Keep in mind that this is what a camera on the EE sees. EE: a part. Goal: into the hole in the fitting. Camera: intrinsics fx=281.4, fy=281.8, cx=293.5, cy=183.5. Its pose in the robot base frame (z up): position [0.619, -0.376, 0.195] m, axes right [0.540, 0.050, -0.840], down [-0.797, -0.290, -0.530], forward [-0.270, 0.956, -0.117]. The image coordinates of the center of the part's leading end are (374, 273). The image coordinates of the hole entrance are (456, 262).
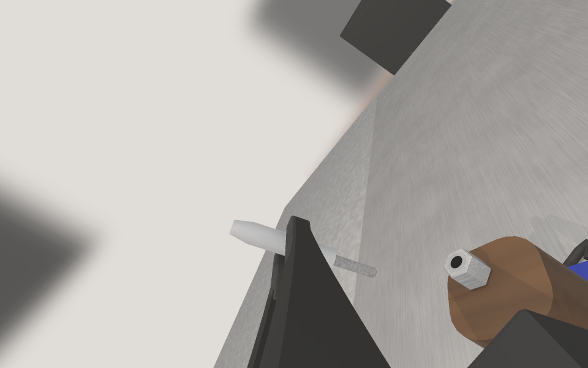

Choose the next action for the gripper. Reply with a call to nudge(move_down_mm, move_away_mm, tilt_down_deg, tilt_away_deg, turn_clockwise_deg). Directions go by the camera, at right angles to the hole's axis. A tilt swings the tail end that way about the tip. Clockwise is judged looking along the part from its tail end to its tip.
nudge(-18.4, -19.1, -13, 1, 0)
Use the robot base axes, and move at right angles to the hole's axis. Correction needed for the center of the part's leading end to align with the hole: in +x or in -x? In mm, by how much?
+x, 23 mm
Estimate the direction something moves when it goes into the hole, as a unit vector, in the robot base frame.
[0.00, 0.00, -1.00]
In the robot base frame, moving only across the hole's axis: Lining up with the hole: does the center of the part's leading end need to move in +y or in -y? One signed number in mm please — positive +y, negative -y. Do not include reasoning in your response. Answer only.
-13
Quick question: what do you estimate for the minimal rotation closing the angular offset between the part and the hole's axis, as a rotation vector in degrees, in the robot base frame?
[-4, 12, 0]
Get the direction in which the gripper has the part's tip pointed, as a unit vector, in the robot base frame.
[0.21, 0.08, -0.98]
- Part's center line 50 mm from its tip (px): (250, 232)
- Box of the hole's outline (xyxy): [450, 255, 462, 268]
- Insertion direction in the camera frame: [0.84, 0.53, 0.12]
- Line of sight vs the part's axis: 62 degrees
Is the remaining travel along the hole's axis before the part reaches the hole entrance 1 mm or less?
No
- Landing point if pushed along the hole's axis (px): (398, 287)
